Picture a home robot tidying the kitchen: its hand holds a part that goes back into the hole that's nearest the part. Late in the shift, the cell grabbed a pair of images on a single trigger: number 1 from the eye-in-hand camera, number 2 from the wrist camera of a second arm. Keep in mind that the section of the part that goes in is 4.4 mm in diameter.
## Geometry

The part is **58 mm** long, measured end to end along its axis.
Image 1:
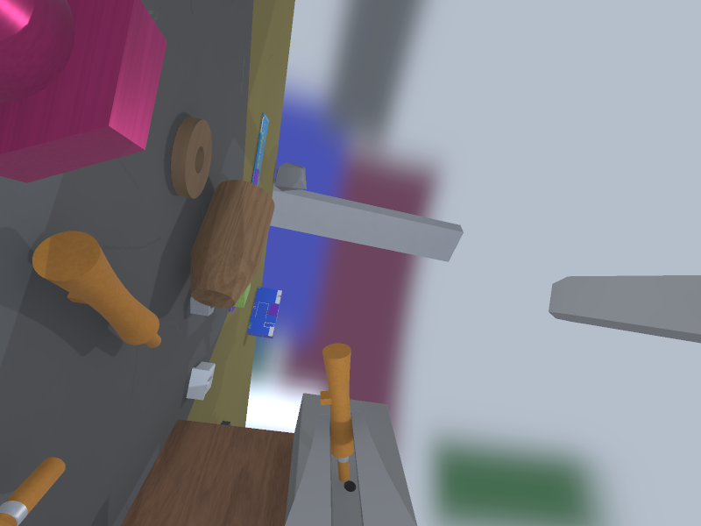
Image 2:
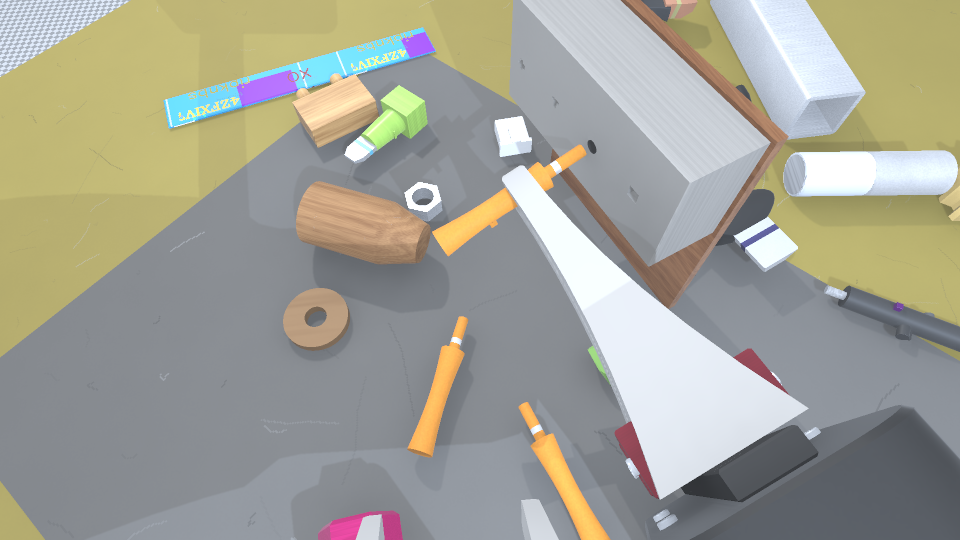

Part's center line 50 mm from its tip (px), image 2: [459, 231]
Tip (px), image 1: [344, 477]
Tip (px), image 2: [582, 149]
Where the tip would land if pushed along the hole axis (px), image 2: [587, 147]

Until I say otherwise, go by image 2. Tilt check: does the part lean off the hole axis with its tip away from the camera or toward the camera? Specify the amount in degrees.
Toward, 12.5 degrees

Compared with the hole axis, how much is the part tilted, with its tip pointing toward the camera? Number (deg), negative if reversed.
12.5
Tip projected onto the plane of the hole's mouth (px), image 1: [343, 480]
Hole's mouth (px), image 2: [591, 146]
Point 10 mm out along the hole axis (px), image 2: [566, 158]
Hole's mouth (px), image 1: [349, 486]

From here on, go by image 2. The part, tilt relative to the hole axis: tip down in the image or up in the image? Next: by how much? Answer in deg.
Up, 8.6 degrees

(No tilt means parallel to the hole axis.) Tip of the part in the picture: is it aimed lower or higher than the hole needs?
higher
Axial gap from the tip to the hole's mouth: 1.7 mm

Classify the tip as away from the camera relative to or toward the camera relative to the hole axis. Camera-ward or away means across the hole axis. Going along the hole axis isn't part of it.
Away
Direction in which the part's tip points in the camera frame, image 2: [0.83, -0.55, -0.01]
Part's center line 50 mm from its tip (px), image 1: [337, 370]
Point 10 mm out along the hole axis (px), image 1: [355, 466]

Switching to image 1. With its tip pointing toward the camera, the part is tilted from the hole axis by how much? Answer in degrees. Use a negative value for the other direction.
-5.2

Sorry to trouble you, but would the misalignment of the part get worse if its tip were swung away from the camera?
Yes

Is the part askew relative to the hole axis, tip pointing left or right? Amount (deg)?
Right, 14.2 degrees

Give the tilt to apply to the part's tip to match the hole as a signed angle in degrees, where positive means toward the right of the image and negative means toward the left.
-14.2°
